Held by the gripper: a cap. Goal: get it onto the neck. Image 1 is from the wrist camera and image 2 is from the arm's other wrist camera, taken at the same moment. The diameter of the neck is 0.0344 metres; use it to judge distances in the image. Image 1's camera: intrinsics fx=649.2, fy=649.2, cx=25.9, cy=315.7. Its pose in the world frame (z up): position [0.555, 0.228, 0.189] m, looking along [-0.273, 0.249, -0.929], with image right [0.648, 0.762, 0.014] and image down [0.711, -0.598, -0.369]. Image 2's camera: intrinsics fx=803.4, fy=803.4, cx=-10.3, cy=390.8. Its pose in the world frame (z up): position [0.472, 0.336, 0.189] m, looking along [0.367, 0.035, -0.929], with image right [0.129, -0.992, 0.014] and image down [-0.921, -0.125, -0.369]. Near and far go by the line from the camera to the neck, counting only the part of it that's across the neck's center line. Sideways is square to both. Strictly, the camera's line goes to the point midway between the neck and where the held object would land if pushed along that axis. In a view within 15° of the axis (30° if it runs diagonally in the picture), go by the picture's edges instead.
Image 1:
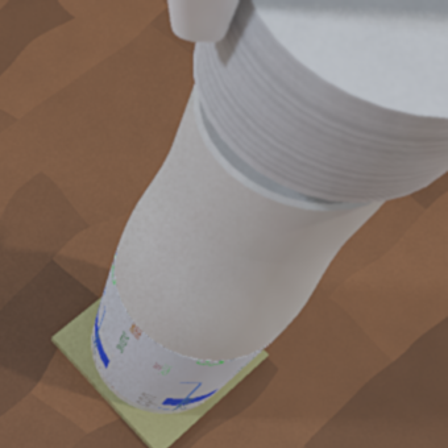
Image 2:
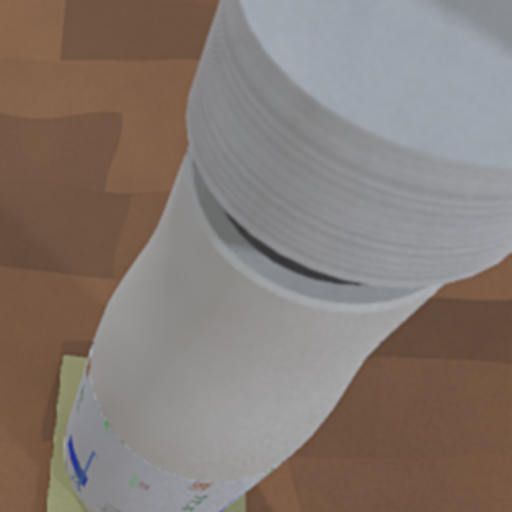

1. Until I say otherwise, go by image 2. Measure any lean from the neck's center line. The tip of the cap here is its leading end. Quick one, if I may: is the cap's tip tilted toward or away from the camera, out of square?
Toward
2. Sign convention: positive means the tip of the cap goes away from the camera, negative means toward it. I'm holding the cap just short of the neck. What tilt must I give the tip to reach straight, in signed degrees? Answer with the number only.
3.0
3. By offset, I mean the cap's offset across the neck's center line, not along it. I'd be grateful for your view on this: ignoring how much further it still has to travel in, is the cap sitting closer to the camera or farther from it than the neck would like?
farther
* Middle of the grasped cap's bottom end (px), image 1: (331, 79)
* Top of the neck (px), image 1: (309, 108)
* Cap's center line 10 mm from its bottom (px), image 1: (370, 26)
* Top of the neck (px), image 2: (333, 179)
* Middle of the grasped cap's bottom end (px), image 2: (362, 137)
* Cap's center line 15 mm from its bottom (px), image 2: (434, 23)
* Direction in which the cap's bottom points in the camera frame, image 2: [-0.03, 0.42, 0.91]
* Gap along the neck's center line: 0.0068 m
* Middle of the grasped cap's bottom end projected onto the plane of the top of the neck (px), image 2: (336, 175)
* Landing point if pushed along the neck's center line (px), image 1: (310, 112)
